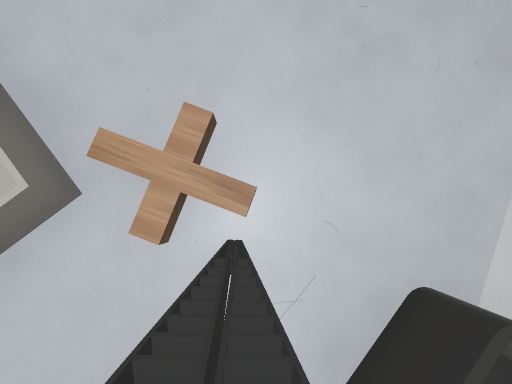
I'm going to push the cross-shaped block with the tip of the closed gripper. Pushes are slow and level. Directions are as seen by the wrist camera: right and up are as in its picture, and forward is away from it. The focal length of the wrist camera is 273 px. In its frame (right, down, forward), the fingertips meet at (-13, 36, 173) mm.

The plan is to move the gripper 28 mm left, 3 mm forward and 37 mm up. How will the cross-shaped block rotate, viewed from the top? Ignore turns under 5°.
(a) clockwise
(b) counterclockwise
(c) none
b

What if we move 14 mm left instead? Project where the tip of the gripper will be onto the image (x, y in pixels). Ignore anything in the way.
(213, 248)
